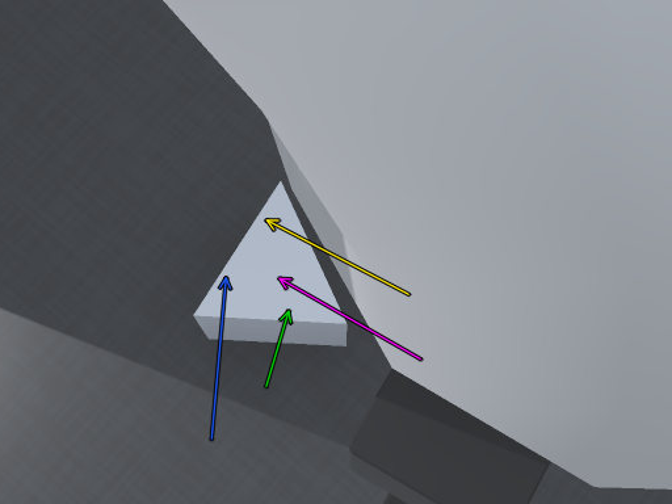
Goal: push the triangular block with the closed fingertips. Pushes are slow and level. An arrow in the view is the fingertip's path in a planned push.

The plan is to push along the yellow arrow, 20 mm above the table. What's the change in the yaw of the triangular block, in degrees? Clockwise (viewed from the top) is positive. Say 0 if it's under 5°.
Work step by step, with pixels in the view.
The push goes from (409, 294) to (267, 220).
In the view, it goes mostly left.
The center of mass is at (277, 286). Projected to the push's height, it's at (276, 281).
The push's line passes above the center of mass.
Pushing left, above the center of mass, turns it counterclockwise.
Answer: -30
